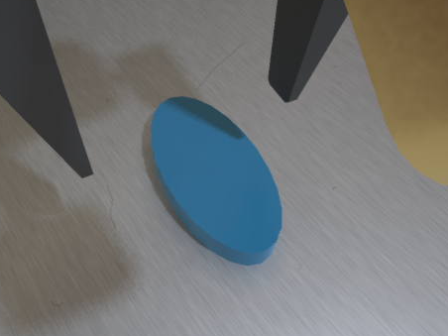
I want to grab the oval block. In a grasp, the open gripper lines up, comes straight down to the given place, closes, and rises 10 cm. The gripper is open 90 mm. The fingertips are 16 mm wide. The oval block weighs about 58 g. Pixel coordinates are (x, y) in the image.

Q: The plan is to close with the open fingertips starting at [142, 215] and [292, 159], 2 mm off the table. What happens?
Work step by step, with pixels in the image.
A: Way in: clear.
The fingers overlap it by 12 mm from their tips.
Width at the pads: 52 mm
Once gripped, the pads press on it head-on.
Weight: about 58 g
Center of mass: [211, 173], 7 mm horizontally from the middle of where it's gripped
The pads can hold that.
Answer: It's held firmly, and lifts cleanly.
